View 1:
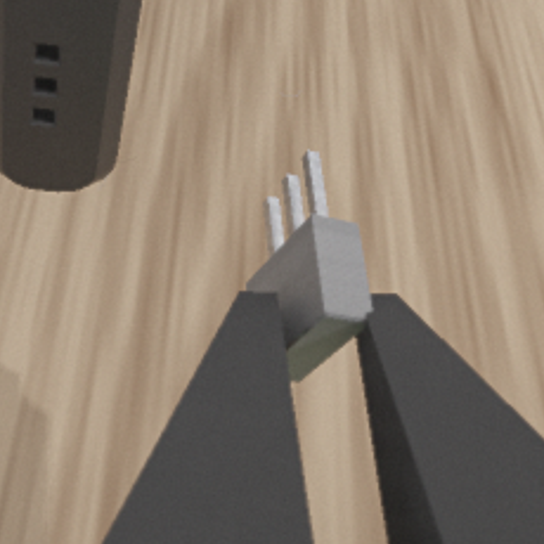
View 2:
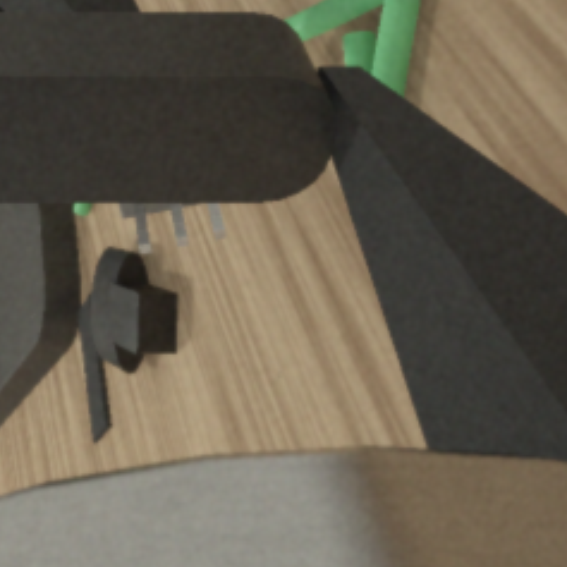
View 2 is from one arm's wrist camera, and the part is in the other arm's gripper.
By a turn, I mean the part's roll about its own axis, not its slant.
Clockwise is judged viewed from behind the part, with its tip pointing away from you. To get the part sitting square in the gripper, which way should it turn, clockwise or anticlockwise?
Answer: anticlockwise
